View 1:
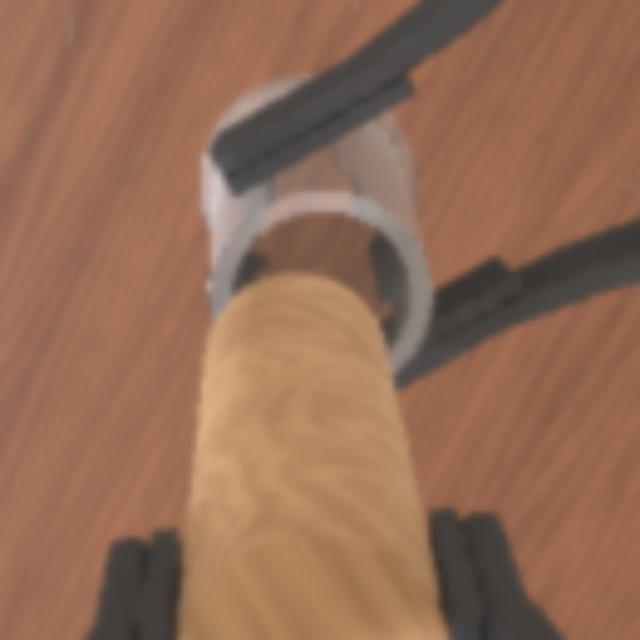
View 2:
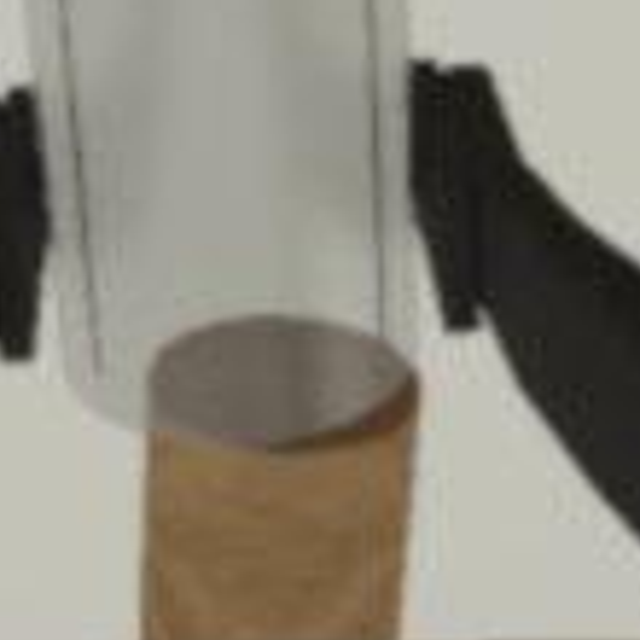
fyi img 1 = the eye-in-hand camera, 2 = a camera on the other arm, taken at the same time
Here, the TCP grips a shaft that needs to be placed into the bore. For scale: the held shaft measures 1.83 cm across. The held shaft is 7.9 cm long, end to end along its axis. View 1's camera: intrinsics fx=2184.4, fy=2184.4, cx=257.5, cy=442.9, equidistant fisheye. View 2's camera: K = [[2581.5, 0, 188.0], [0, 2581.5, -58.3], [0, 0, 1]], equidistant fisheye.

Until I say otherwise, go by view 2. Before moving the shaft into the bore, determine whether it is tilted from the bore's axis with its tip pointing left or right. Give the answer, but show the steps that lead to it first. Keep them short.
Tip at (285, 381)
10 mm back along its center line: (277, 507)
If it were straight, that would be at (292, 503)
The difference has a component of 15.0 px left
At about 14.69 px/mm, that's 15.0 / 14.69 = 1.0 mm
Its back end leans asin(1.0 / 10) = 6° that way, so its tip points right
So: right
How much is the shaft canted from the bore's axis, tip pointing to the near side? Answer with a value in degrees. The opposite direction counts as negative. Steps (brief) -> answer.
Tip at (285, 381)
10 mm back along its center line: (277, 507)
If it were straight, that would be at (292, 503)
The difference has a component of 3.7 px to the near side
At about 8.48 px/mm, that's 3.7 / 8.48 = 0.4 mm
Its back end leans asin(0.4 / 10) = 2° that way, so its tip points to the far side
So: -2
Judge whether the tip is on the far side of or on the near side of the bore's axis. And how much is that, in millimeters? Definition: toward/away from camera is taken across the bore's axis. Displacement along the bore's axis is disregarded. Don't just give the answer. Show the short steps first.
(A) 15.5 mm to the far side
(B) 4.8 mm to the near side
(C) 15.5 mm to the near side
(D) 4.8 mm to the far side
View 2: tip at (285, 381), bore at (239, 345)
View 1: tip at (295, 362), bore at (321, 297)
Let g be the gap along the axis, d the offset away from view 2's camera, and s the offset to the right in view 2
s ≈ 2.8 mm
In view 2 it looks 2.6 mm out along the axis: 0.85 g - 0.53 d + 0.01 s = 2.6
In view 1 it looks -3.3 mm across the axis (right is positive): -0.92 d + 0.39 s = -3.3
Solving: g = 6.0 mm, d = 4.8 mm
So: D
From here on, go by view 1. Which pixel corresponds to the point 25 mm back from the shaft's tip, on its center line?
(299, 433)
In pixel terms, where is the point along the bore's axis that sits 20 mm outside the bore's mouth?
(329, 368)
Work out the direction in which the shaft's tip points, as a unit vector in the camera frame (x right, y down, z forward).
[0.00, -0.29, 0.96]
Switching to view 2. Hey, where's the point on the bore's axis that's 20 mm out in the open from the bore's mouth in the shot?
(256, 594)
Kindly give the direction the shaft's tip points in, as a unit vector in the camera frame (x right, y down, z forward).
[0.04, -0.94, -0.35]
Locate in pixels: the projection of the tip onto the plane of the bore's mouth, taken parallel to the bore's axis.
(280, 304)
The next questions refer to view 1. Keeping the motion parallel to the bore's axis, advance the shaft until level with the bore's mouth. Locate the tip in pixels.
(294, 341)
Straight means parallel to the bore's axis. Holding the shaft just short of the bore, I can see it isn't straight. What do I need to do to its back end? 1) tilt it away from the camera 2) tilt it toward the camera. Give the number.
1
